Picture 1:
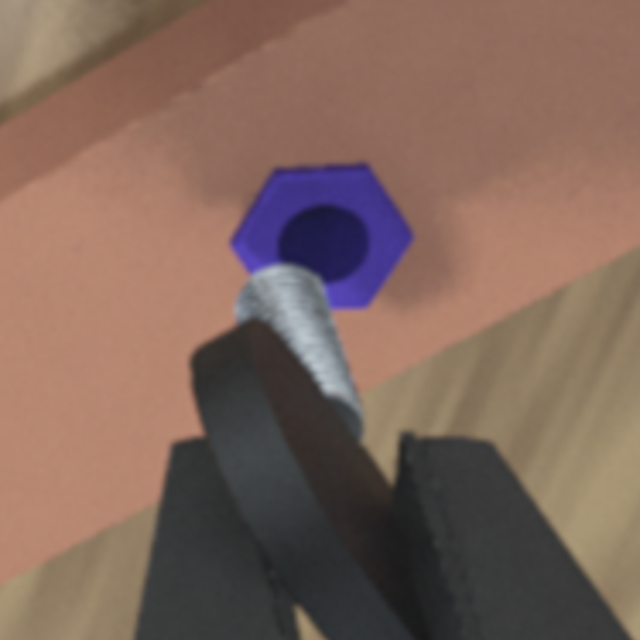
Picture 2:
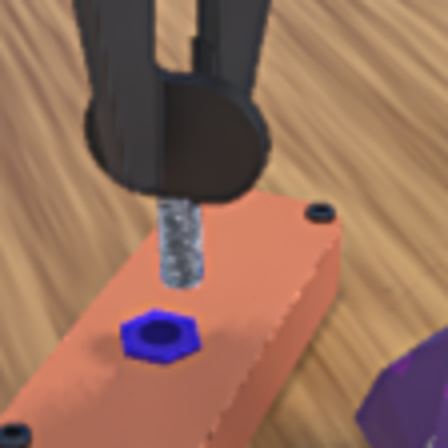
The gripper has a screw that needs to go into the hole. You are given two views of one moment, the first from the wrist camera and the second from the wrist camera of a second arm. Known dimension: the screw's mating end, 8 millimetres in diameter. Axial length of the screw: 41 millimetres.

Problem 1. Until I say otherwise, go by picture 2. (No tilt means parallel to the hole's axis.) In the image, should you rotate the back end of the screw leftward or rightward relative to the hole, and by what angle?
Rightward, 2°
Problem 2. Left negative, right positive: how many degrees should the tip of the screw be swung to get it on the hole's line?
-2°
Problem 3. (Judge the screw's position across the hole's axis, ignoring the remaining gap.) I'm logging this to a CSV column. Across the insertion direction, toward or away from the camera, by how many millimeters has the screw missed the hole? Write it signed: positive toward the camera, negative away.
-3.0
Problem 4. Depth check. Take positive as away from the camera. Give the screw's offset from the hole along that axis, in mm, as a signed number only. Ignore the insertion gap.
+3.0
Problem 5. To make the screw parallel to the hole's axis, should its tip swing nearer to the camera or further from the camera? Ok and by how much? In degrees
1° further
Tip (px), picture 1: (279, 303)
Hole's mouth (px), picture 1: (323, 245)
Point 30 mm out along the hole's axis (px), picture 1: (382, 442)
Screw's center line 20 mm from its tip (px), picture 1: (319, 448)
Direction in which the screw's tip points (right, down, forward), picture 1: [-0.03, -0.44, 0.90]
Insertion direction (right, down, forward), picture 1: [0.00, -0.42, 0.91]
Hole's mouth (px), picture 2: (160, 332)
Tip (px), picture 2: (182, 279)
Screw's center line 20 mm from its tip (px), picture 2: (178, 183)
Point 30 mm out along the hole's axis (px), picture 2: (158, 190)
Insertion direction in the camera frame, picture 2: [-0.04, 0.74, 0.67]
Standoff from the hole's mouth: 9.7 mm
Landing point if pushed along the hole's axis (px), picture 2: (182, 323)
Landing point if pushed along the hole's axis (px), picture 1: (266, 247)
